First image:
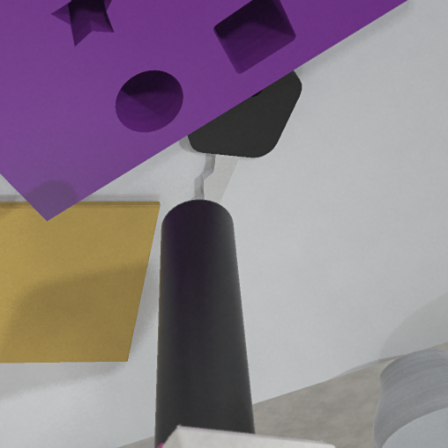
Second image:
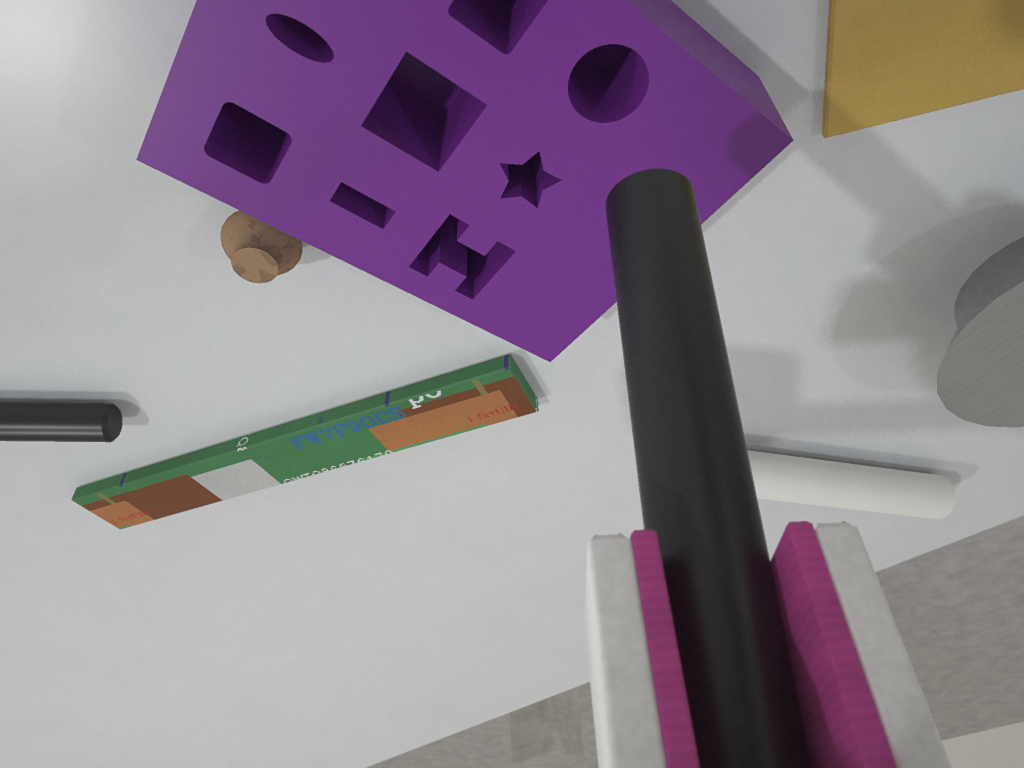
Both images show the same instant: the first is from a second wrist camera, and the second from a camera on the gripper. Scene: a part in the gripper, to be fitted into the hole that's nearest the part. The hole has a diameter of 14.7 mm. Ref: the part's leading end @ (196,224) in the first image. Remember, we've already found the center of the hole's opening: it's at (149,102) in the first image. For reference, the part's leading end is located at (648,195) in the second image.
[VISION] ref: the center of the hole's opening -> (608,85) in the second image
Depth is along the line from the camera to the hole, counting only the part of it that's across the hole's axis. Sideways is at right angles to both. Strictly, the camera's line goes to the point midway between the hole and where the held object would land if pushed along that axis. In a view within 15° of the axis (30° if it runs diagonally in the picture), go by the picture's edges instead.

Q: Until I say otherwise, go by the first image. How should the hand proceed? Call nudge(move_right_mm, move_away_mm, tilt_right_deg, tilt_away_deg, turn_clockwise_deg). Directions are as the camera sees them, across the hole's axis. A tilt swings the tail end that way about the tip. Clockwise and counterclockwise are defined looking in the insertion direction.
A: nudge(-2.0, -2.6, 9, 7, 0)
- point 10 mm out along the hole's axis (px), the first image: (156,127)
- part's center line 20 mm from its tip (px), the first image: (199,300)
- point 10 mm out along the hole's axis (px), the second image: (615,112)
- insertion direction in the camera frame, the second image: [-0.03, -0.75, 0.66]
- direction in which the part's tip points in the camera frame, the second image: [-0.02, -0.87, 0.50]
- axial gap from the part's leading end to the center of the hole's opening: 0.039 m
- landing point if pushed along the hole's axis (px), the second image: (614,67)
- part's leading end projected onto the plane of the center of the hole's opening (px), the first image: (161,109)

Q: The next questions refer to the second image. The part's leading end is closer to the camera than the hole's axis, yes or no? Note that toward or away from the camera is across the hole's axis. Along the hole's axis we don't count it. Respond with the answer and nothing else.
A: yes

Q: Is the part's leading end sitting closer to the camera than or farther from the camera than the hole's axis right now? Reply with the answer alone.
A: closer

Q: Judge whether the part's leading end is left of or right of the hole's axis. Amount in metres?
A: 0.002 m right

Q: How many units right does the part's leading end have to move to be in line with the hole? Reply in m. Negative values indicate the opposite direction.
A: -0.002
